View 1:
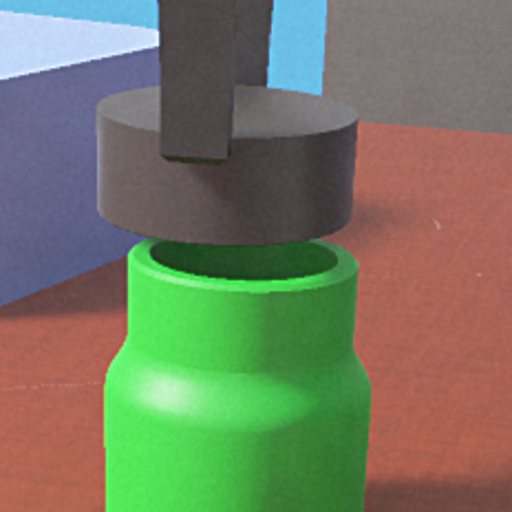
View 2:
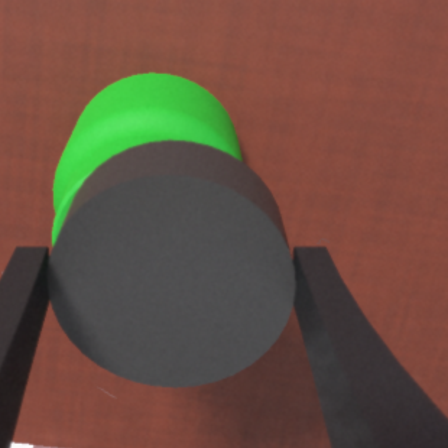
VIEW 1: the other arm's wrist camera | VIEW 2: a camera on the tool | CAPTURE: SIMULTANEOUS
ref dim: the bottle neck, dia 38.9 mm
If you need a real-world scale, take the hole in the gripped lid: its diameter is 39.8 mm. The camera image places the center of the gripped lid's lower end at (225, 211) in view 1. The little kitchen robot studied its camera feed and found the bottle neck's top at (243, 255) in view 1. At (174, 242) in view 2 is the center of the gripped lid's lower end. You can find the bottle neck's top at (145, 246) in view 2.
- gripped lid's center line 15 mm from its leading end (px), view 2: (170, 283)
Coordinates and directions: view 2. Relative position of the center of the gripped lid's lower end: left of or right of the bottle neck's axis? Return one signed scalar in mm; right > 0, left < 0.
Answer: +5.8
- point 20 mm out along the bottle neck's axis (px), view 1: (248, 132)
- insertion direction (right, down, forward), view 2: [0.02, -0.39, 0.92]
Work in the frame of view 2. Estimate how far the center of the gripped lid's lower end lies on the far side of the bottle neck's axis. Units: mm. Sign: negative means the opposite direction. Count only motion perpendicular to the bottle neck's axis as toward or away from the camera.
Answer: -4.6
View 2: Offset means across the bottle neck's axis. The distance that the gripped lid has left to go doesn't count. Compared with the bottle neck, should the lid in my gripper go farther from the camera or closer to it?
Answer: It should go farther from the camera.
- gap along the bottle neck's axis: 5.6 mm
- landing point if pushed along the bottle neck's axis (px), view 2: (174, 228)
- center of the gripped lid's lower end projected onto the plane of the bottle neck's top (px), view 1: (224, 244)
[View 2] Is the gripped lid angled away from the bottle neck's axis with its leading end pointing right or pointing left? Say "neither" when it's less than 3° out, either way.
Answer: neither
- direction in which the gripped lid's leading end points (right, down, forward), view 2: [0.04, -0.39, 0.92]
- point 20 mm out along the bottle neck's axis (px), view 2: (138, 301)
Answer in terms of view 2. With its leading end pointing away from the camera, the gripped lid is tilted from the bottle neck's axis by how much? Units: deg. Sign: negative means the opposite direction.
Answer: 0
